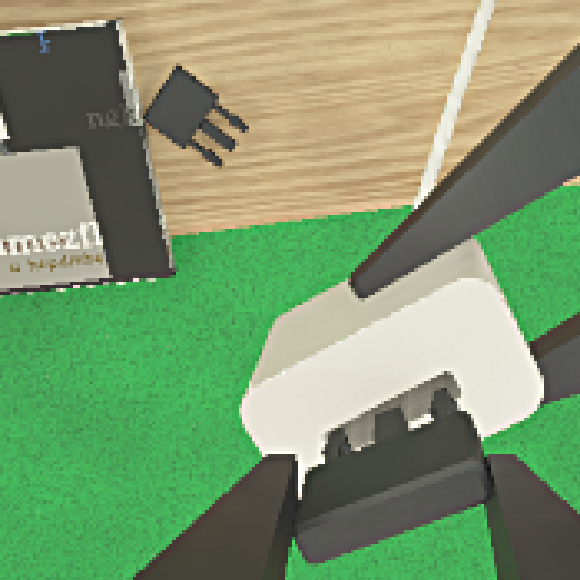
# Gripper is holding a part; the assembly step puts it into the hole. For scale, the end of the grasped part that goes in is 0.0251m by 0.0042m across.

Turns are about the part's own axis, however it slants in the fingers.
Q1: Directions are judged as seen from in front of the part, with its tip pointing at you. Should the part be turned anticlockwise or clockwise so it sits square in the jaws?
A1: anticlockwise
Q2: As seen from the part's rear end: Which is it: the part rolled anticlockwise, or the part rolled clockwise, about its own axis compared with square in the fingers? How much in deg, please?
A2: 23° anticlockwise
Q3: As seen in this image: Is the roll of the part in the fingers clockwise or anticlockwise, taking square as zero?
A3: anticlockwise
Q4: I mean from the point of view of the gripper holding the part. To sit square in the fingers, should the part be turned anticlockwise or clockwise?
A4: clockwise
